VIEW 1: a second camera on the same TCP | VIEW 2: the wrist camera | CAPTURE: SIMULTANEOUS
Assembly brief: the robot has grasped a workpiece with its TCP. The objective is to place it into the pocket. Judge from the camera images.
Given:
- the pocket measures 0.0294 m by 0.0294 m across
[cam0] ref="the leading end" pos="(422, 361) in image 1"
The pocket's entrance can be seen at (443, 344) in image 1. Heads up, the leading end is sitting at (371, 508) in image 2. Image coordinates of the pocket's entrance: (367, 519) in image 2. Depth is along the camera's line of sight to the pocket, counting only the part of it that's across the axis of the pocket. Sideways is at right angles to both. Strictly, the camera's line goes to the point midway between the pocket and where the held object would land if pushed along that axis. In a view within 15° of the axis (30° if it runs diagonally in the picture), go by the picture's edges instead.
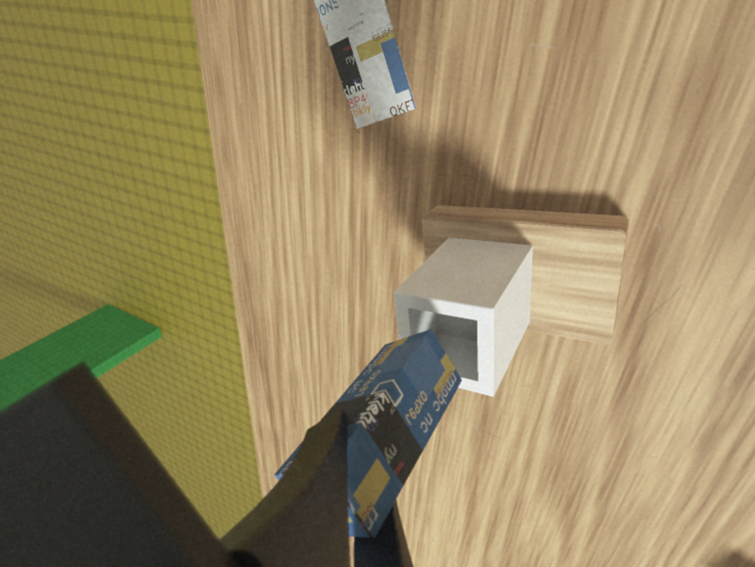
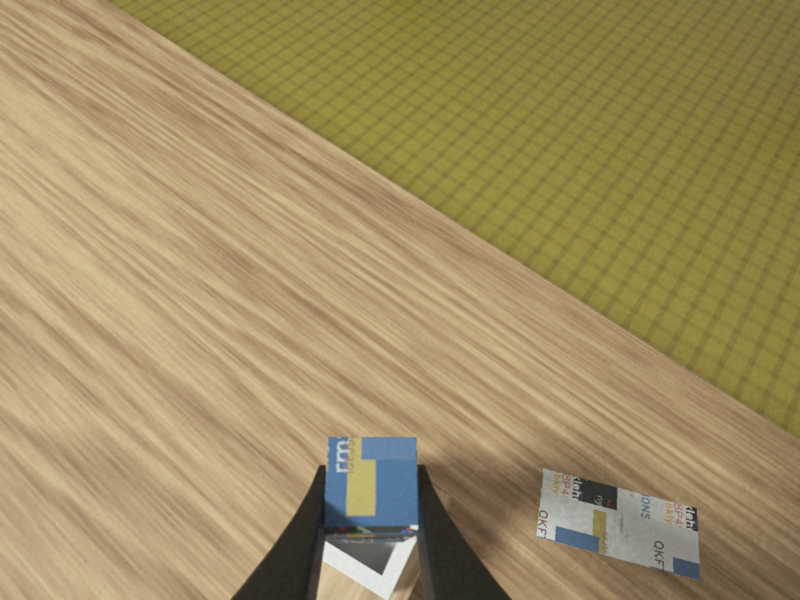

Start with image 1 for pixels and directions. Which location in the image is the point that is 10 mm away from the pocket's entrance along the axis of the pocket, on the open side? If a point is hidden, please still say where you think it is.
(433, 358)
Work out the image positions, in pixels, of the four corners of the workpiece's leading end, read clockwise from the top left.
(385, 343), (431, 328), (462, 379), (414, 391)
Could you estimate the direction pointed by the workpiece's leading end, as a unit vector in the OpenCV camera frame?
[0.47, -0.44, 0.77]
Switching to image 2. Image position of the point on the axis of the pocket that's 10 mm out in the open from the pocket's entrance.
(367, 516)
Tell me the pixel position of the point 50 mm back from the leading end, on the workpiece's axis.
(371, 492)
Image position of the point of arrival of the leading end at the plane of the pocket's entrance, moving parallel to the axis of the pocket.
(371, 512)
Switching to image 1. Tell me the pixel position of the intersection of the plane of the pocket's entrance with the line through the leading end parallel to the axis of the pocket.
(436, 343)
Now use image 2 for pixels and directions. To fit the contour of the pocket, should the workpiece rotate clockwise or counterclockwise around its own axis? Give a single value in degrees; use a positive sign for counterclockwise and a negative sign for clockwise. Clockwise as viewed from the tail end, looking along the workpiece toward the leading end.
-29
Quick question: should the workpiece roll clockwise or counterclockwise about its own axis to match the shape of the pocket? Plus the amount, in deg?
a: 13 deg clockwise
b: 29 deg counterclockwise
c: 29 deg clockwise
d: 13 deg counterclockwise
c
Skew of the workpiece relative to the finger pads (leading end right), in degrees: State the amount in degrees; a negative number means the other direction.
0
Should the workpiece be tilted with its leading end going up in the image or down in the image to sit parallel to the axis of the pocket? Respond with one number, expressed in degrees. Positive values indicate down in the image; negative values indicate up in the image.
1
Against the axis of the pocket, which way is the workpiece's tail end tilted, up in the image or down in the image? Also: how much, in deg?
Down, 1 deg
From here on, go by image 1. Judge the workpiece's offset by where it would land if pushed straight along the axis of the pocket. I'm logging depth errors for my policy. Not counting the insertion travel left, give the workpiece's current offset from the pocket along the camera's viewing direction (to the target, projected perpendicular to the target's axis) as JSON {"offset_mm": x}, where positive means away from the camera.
{"offset_mm": 1.6}
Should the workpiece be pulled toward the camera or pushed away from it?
pulled
